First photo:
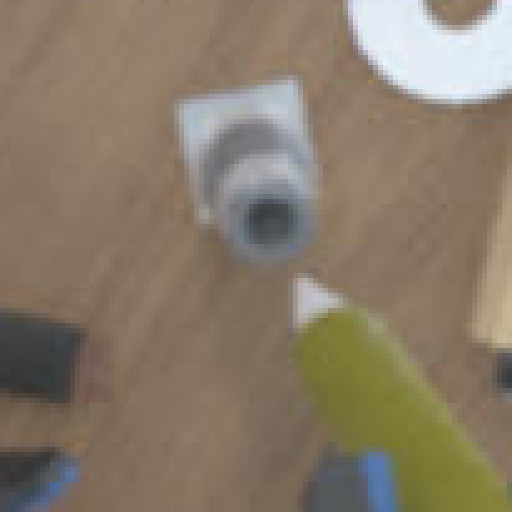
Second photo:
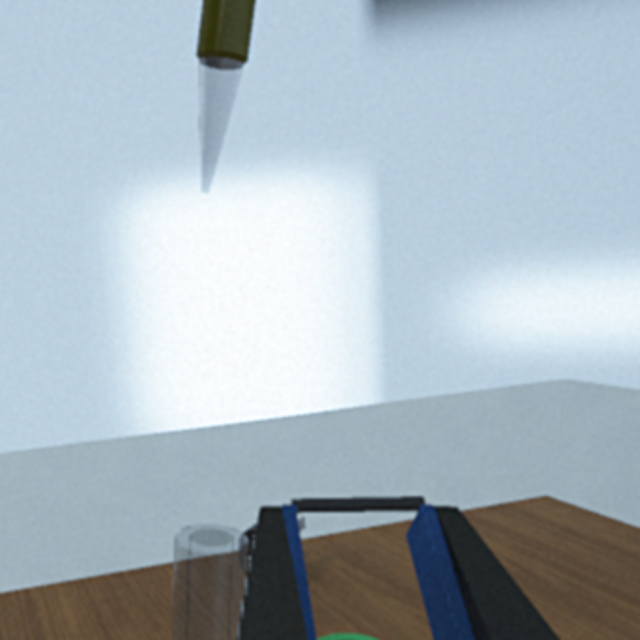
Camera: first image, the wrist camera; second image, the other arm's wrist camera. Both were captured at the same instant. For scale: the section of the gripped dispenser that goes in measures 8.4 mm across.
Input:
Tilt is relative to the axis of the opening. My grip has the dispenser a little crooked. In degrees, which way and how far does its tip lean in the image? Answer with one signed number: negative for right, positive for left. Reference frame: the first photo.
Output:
5°
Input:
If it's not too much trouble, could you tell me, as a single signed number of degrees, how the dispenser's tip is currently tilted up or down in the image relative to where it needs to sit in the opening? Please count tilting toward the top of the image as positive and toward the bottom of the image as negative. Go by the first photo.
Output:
+3°
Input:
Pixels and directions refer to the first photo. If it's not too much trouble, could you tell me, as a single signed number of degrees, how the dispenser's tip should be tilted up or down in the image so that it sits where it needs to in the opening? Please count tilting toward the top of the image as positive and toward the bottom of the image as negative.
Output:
-3°
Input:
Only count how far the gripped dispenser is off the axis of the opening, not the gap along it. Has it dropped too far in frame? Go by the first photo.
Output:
No
